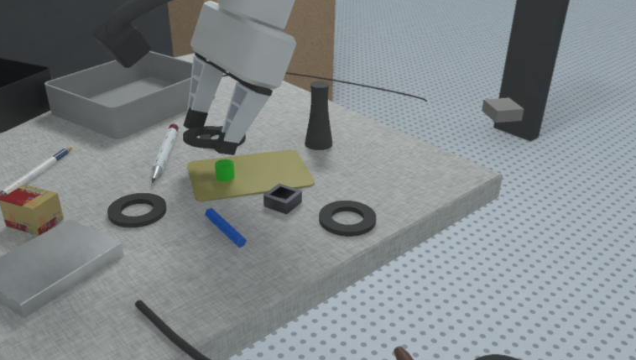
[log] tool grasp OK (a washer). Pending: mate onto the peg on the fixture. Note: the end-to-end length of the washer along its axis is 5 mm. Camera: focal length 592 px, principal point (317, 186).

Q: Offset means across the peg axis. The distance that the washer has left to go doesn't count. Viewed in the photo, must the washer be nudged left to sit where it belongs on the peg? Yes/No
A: No
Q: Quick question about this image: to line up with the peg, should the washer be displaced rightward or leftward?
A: It should be displaced rightward.
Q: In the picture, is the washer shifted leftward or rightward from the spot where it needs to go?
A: It's shifted leftward.
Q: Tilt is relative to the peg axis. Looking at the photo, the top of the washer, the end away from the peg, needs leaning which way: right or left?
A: left
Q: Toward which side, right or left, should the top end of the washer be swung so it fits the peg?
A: left
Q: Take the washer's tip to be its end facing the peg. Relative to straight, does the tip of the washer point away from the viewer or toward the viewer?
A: toward
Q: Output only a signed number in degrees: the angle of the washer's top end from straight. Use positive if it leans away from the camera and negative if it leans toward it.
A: 6
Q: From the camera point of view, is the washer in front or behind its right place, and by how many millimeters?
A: Behind, 13.1 mm
